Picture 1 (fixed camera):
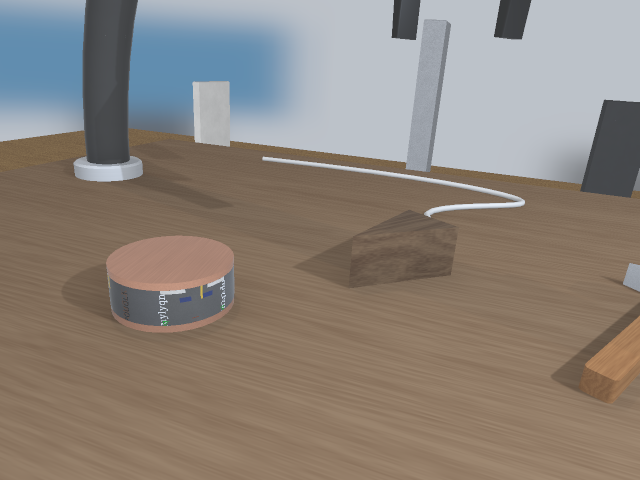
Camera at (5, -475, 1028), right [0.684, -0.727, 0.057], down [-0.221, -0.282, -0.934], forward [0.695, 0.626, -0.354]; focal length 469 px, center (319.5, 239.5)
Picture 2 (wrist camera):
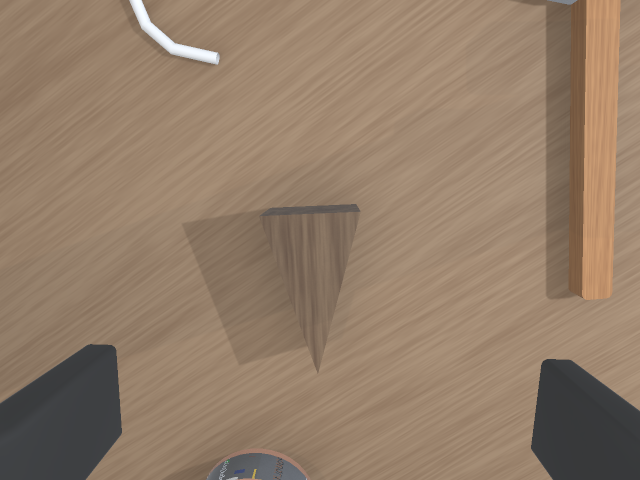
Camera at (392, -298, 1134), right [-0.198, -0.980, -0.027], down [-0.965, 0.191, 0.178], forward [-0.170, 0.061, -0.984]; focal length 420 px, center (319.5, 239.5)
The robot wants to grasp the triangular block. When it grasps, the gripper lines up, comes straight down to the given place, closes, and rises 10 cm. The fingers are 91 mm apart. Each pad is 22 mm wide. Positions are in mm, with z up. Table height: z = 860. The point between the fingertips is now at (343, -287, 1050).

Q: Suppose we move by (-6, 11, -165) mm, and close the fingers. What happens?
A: It's held firmly, and lifts cleanly.

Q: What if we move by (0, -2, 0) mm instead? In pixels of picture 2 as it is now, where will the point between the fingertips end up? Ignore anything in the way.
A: (332, 398)

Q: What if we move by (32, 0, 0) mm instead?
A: (294, 259)
